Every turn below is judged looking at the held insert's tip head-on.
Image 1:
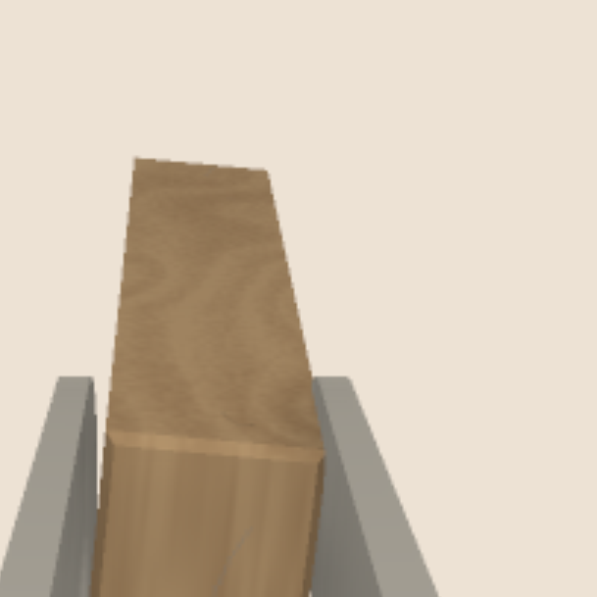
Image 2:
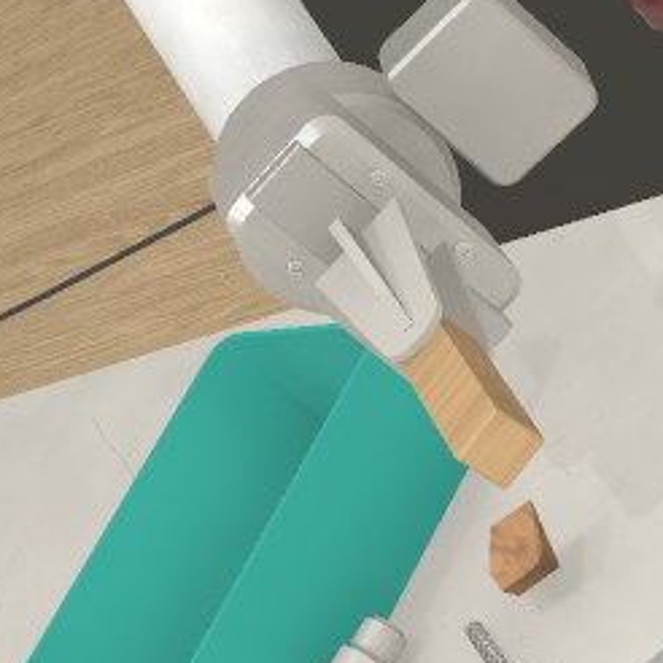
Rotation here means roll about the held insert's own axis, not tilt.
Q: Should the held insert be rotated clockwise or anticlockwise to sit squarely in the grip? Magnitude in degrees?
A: 5.6° clockwise
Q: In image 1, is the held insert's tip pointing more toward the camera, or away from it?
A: away
